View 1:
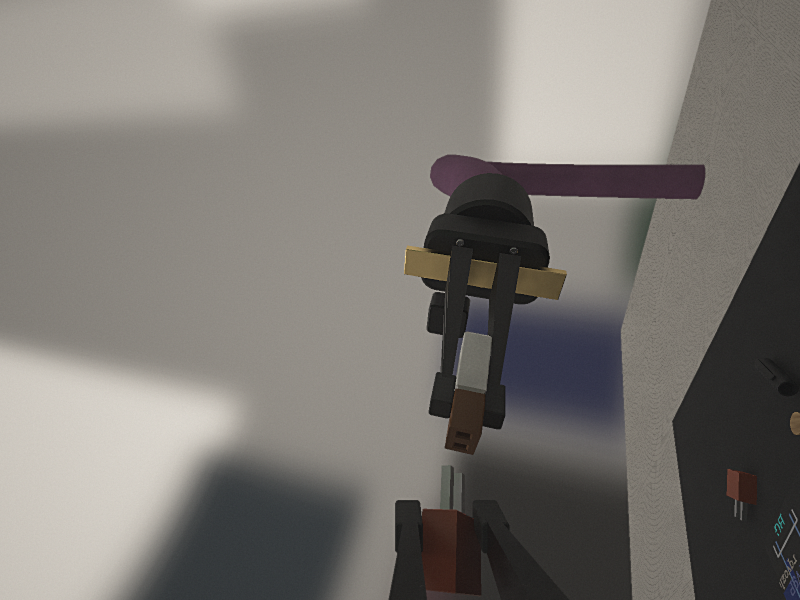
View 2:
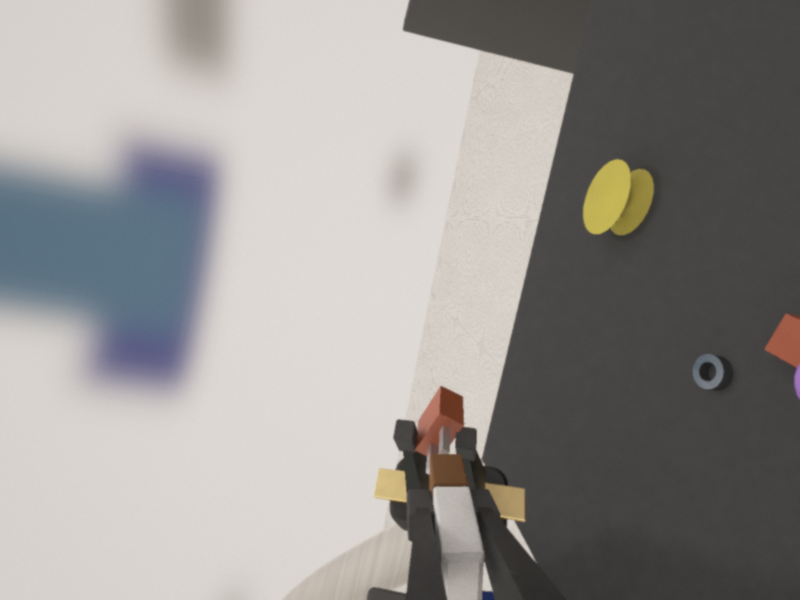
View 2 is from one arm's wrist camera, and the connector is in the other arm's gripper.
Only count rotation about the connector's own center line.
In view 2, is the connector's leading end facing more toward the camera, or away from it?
toward
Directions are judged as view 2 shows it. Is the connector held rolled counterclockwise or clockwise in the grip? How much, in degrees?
clockwise, 27.8°
